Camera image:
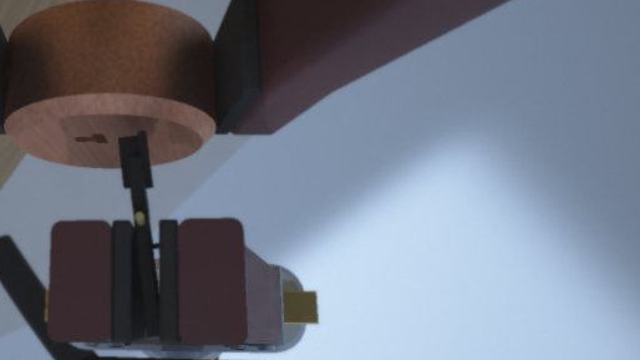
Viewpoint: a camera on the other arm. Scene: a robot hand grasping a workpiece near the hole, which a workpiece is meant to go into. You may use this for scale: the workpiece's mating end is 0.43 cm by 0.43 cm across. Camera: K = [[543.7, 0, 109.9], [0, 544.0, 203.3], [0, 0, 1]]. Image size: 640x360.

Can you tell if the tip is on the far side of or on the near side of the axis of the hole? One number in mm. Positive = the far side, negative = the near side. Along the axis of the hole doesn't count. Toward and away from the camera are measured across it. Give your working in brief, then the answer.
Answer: Tip at (132, 138), hole at (90, 139)
Gap along the axis ≈ 0.6 mm
Pushed straight in, it lands at (132, 134)
Its miss has a component of 5.2 px to the near side
Scale that way ≈ 1.97 px/mm
Offset = 5.2 / 1.97 = 2.6 mm
So: -2.6
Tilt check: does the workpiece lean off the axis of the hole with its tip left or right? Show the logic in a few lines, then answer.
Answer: Tip at (132, 138)
20 mm back along its center line: (147, 266)
If it were straight, that would be at (132, 270)
The difference has a component of 13.8 px right
At about 6.98 px/mm, that's 13.8 / 6.98 = 2.0 mm
Its tail end leans asin(2.0 / 20) = 6° that way, so its tip points left
So: Left
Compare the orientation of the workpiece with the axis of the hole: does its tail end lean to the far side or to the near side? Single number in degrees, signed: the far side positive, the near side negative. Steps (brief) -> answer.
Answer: If it were straight, the workpiece would be seen about 73° from end-on
It's seen about 65° from end-on
Its tail end leans 73 - 65 = 8° to the near side, so its tip points to the far side
So: -8
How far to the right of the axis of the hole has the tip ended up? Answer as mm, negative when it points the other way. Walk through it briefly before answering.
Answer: Tip at (132, 138), hole at (90, 139)
Gap along the axis ≈ 0.6 mm
Pushed straight in, it lands at (132, 134)
Its miss has a component of 42.3 px right
Scale that way ≈ 6.45 px/mm
Offset = 42.3 / 6.45 = 6.6 mm
So: 6.6
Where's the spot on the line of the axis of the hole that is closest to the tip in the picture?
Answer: (90, 143)
